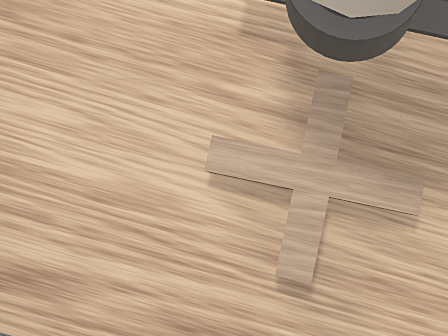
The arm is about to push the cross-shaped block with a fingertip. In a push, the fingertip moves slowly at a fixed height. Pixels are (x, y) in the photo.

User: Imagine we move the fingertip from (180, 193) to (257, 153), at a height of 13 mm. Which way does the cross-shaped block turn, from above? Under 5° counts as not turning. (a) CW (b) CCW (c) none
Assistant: a
